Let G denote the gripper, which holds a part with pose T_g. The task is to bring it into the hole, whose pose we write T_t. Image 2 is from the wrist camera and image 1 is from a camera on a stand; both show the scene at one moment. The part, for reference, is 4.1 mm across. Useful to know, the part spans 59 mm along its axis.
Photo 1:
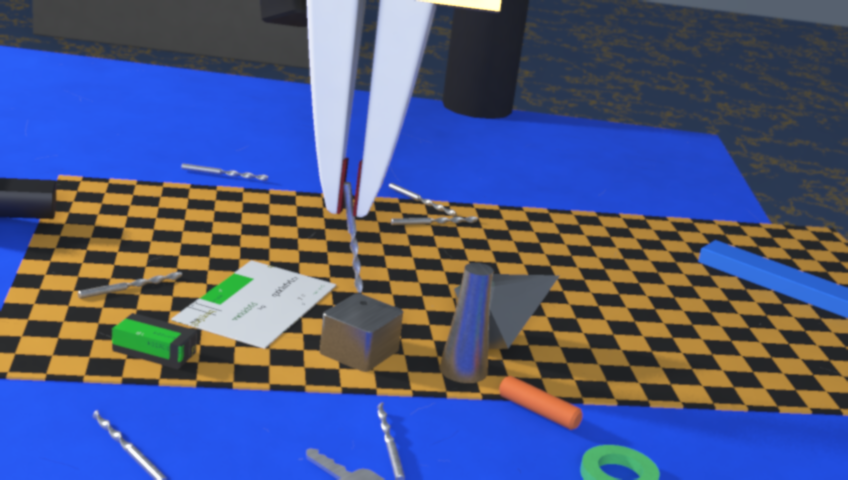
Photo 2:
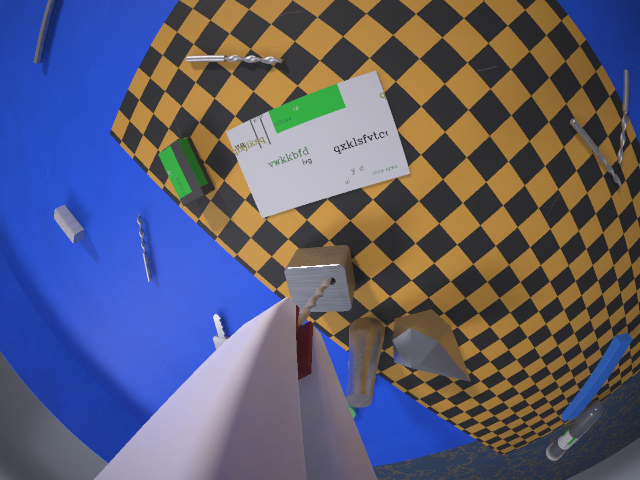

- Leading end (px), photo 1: (359, 291)
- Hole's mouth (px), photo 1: (363, 303)
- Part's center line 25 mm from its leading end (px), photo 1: (354, 246)
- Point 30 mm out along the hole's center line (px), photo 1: (369, 249)
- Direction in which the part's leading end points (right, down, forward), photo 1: [0.08, 0.92, 0.38]
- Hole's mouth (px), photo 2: (331, 281)
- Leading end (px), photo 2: (329, 280)
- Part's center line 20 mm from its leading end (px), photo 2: (316, 298)
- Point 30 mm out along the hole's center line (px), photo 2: (319, 318)
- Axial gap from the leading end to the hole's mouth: 5 mm
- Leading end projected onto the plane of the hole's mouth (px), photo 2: (330, 275)
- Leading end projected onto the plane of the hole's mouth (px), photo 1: (358, 300)
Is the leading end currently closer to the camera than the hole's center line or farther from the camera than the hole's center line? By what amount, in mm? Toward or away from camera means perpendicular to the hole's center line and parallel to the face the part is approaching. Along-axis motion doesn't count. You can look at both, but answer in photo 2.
4 mm closer
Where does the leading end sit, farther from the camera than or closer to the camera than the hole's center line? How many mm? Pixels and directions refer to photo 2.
4 mm closer
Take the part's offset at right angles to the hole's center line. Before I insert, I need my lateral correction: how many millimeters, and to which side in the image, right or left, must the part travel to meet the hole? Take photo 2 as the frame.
1 mm, right
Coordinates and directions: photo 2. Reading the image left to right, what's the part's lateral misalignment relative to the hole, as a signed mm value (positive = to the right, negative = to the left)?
-1 mm
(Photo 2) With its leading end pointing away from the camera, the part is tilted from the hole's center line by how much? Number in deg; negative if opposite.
+8
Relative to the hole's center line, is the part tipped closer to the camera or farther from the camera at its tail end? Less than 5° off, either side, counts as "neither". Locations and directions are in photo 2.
Closer
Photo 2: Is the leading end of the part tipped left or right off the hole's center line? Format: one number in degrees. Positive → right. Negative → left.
+9
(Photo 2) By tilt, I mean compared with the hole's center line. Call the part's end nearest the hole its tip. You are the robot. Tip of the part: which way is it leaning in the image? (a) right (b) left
a
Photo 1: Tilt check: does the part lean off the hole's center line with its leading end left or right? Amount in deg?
12° right
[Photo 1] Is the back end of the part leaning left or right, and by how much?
Left, 12°
